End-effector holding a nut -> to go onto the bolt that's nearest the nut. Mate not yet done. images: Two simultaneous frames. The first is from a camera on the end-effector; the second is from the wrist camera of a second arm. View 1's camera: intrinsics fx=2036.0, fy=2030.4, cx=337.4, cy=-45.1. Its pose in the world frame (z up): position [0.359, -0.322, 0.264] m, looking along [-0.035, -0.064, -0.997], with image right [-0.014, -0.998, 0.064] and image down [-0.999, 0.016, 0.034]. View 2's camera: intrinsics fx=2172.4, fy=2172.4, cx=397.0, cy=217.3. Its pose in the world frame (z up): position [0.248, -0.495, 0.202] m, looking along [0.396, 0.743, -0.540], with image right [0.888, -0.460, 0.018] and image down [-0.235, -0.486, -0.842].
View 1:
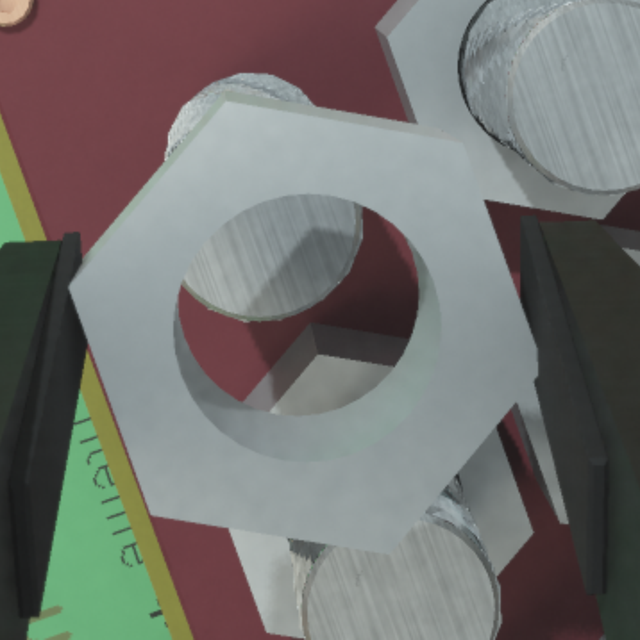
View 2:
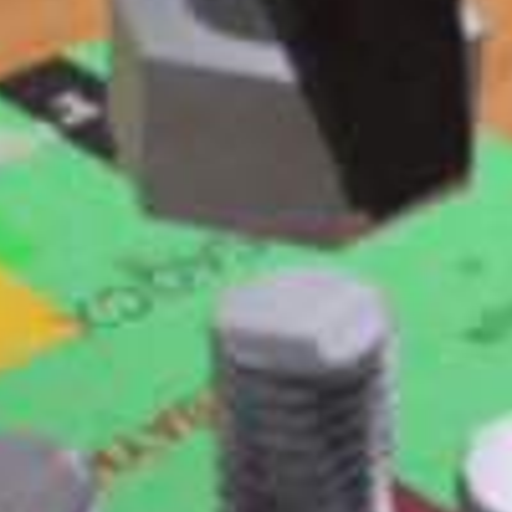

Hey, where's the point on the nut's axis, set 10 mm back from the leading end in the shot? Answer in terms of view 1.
(303, 313)
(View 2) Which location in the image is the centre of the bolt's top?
(301, 313)
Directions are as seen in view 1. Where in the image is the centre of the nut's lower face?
(298, 294)
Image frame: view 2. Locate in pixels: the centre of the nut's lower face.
(286, 156)
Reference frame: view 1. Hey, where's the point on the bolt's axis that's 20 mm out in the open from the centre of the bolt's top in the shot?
(266, 261)
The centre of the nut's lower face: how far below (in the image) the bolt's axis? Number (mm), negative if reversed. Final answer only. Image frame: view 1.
2.6
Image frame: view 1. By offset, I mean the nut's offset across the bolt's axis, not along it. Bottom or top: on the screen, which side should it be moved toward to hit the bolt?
top
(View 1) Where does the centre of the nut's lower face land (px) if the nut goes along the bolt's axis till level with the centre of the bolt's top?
(288, 249)
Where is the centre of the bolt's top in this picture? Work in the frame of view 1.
(260, 222)
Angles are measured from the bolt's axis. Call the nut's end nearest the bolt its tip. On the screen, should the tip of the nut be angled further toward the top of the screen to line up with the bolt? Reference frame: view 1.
Yes
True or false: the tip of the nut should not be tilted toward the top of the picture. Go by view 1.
False
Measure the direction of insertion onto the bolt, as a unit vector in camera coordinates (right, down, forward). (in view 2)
[-0.02, 0.84, 0.54]
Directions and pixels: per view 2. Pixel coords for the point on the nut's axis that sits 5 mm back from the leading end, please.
(288, 111)
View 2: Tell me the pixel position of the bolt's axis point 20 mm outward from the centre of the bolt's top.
(299, 149)
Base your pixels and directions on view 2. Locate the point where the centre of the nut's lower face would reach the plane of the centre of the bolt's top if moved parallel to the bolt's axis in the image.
(288, 333)
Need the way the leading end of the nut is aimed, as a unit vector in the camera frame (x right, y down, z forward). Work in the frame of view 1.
[-0.06, 0.02, 1.00]
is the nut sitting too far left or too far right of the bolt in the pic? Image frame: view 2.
too far left
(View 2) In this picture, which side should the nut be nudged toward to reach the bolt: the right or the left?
It should be nudged toward the right.
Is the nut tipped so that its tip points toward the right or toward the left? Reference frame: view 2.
Its tip points toward the left.
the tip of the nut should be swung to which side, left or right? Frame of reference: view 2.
right
